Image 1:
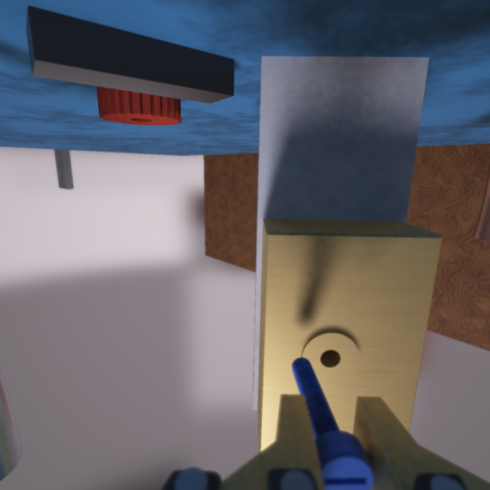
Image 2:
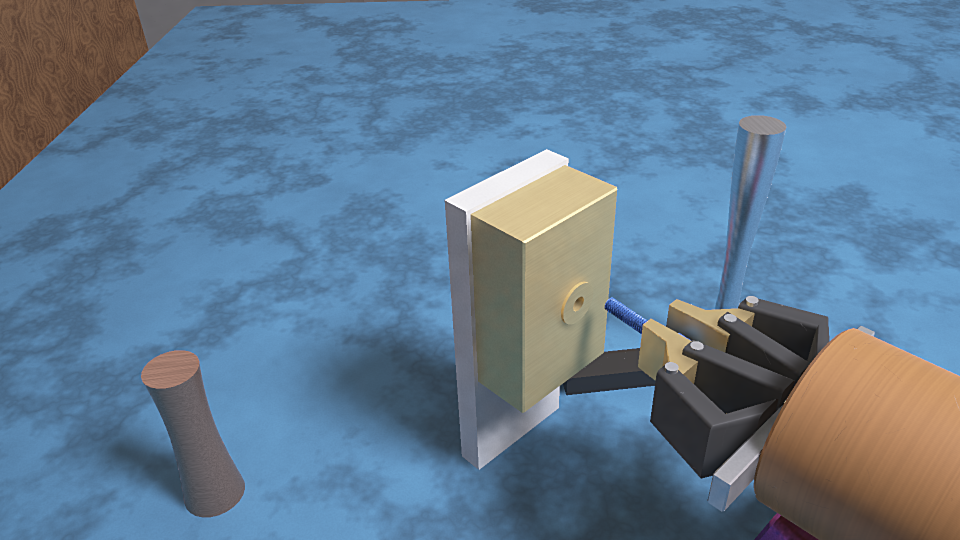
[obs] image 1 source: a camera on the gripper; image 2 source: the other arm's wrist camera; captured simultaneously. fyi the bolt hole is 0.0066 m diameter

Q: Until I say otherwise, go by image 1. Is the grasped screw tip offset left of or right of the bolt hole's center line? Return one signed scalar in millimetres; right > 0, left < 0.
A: -9
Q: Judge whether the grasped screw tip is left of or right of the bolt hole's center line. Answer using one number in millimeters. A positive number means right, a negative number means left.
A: -9
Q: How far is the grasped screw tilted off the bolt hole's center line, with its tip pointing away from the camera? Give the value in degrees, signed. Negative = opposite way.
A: 2
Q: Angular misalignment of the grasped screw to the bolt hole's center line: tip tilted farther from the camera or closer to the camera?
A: farther
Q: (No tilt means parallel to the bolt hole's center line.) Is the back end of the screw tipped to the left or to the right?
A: right
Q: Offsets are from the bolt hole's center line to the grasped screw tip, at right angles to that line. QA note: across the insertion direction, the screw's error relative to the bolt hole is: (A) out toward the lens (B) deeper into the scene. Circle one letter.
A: A
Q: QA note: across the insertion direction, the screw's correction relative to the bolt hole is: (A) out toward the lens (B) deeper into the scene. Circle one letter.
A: B
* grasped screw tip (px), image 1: x=301, y=365
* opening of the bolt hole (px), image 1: x=330, y=358
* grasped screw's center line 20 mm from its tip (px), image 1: x=318, y=412
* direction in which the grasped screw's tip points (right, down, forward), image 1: [-0.03, -0.17, 0.98]
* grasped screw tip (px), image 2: x=608, y=303
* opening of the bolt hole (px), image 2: x=578, y=303
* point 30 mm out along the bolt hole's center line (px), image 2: x=639, y=338
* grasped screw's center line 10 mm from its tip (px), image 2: x=627, y=316
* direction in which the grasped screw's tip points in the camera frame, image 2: [-0.65, -0.48, 0.59]
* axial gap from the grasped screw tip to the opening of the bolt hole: 7 mm
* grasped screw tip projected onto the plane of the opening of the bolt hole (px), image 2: x=595, y=296
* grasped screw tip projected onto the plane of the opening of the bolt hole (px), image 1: x=297, y=352
